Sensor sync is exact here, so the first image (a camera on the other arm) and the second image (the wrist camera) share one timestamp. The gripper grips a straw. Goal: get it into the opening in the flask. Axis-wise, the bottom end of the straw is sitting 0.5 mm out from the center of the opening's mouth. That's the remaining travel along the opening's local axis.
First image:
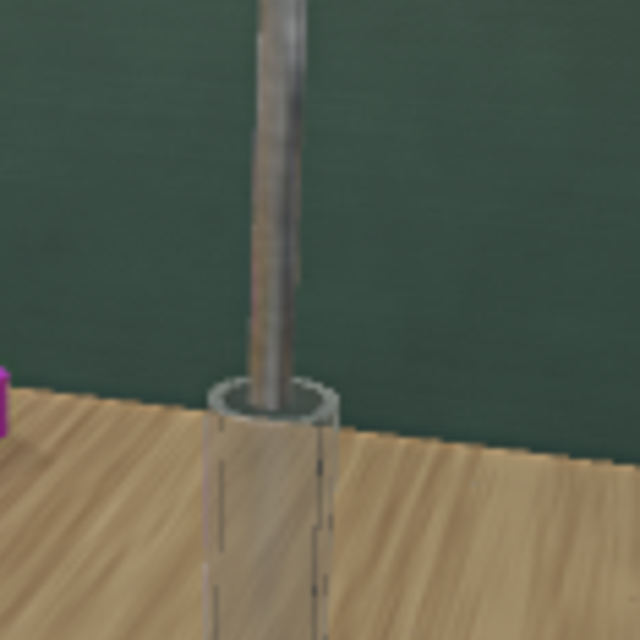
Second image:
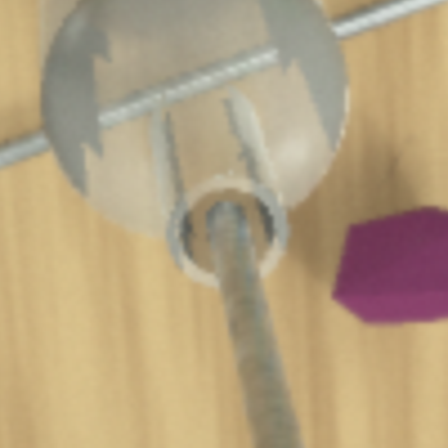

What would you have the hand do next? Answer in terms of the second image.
It's lined up and straight, so slide it straight in.
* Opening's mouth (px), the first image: (272, 399)
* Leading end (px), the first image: (270, 400)
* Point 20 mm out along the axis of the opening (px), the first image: (279, 188)
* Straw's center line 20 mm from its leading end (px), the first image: (277, 187)
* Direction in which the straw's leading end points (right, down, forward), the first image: [-0.02, 0.95, 0.32]
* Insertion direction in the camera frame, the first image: [-0.02, 0.95, 0.32]
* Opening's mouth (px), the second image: (227, 232)
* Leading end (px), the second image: (225, 219)
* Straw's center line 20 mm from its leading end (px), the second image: (244, 301)
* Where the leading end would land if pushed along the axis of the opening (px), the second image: (225, 217)
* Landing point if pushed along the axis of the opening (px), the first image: (269, 406)
